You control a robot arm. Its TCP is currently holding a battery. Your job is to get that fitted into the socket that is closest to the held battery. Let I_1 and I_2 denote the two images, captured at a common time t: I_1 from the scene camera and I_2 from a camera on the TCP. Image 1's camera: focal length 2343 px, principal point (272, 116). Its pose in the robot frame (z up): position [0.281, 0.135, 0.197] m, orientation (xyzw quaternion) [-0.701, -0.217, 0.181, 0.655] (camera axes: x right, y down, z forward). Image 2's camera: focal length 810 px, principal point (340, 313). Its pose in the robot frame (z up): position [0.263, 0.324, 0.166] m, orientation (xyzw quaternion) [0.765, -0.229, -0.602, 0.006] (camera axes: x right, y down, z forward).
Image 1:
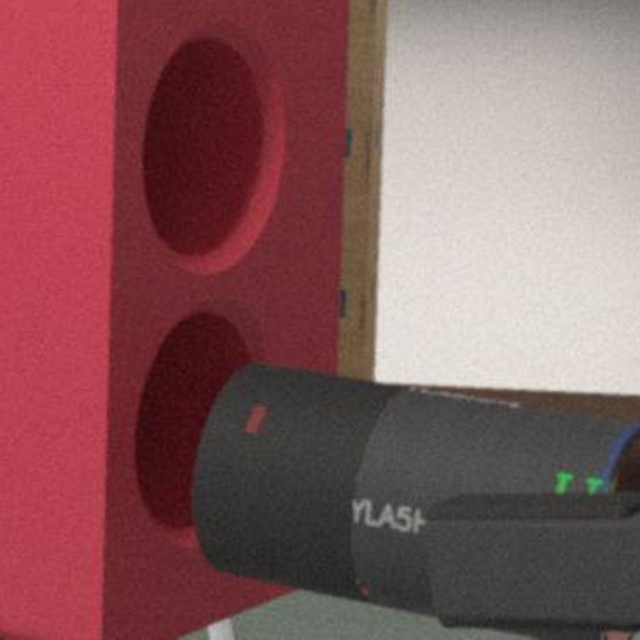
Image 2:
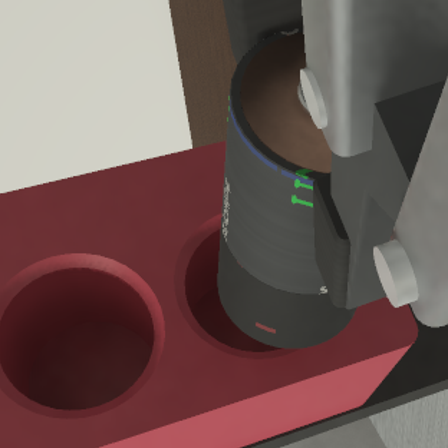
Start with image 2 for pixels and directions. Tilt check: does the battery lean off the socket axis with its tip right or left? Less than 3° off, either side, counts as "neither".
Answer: neither
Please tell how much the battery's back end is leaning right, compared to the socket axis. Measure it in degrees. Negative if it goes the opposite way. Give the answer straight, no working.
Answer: -1
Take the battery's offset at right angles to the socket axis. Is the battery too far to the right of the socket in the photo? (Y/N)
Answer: Y
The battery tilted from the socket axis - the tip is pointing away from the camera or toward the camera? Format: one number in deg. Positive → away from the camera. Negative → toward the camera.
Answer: -6
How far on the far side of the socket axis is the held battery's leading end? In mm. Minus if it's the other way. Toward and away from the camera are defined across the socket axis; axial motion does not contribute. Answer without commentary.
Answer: -3.0
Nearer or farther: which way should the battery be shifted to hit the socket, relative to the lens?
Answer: Farther
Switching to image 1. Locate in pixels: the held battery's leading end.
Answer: (241, 467)
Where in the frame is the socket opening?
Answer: (208, 422)
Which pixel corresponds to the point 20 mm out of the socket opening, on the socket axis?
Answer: (344, 444)
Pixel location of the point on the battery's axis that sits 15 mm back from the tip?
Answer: (352, 487)
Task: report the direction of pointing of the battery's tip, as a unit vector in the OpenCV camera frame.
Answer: [-0.89, -0.10, 0.45]
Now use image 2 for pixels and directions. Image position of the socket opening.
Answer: (257, 280)
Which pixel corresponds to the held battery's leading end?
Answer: (289, 284)
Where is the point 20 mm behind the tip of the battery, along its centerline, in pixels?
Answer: (303, 225)
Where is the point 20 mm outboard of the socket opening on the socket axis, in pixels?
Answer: (266, 236)
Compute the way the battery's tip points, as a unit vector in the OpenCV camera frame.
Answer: [-0.16, 0.44, 0.88]
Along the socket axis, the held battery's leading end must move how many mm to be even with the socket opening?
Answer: 8.9 mm
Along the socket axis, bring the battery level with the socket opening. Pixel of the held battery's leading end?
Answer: (284, 302)
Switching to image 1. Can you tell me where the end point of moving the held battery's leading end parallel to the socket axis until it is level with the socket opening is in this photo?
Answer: (182, 456)
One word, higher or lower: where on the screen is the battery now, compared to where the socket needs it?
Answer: lower
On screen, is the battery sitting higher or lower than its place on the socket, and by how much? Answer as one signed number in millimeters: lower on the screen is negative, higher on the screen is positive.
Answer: -4.8 mm
